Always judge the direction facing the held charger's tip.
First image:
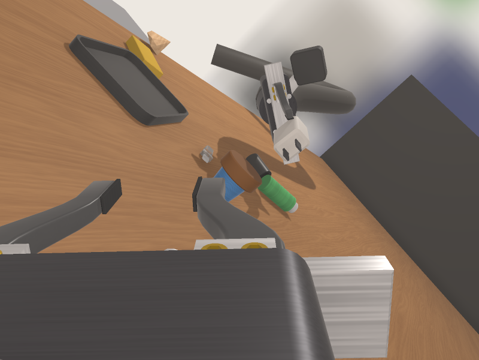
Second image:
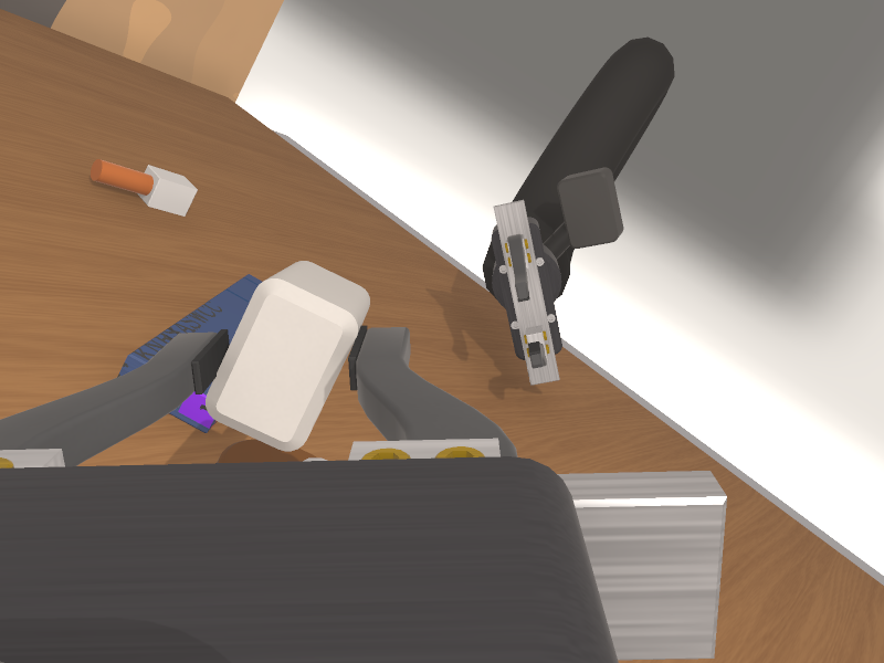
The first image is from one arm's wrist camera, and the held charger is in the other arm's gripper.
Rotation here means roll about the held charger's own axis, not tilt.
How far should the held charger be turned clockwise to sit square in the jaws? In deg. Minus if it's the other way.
28
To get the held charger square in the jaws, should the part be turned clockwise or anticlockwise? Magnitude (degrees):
28° clockwise
